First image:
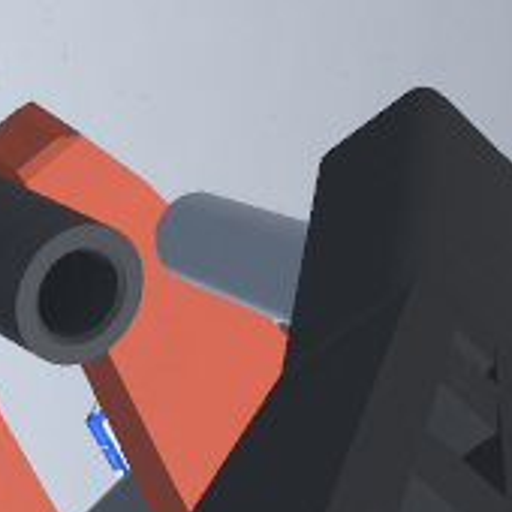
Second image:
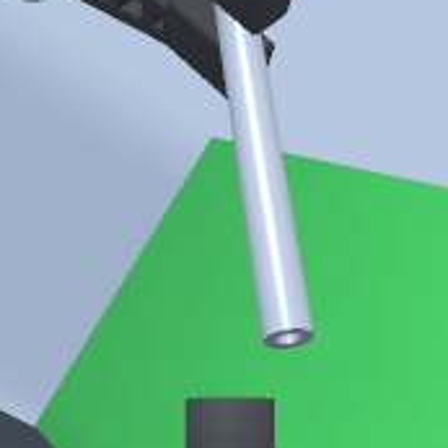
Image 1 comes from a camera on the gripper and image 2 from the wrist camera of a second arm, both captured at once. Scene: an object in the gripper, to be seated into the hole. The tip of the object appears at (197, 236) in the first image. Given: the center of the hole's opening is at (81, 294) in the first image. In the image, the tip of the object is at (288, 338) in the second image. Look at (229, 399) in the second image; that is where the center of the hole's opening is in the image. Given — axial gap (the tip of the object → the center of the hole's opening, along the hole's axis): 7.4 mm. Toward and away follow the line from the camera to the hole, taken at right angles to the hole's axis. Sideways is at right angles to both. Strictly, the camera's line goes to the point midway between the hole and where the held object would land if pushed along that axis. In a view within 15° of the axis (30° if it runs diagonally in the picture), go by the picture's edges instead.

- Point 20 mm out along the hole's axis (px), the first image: (231, 372)
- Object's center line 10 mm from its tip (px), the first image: (244, 252)
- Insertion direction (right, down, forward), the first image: [-0.68, -0.10, 0.72]
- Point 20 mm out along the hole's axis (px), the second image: (229, 237)
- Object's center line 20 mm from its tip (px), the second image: (266, 200)
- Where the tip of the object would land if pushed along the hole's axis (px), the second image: (289, 399)
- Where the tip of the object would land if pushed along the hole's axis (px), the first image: (144, 212)

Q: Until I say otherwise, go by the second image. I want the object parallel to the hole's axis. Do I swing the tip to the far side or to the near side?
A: Far side

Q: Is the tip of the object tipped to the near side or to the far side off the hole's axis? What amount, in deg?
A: 15° to the near side

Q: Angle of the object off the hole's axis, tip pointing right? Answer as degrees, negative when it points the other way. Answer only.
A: 7

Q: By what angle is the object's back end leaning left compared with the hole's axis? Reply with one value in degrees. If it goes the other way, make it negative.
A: 7

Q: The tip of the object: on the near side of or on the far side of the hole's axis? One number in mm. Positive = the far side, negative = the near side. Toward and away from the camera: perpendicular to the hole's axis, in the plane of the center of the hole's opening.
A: 1.9

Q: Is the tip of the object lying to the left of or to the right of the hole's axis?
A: Right

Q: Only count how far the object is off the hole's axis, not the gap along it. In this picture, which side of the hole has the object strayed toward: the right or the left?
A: It has strayed toward the right.
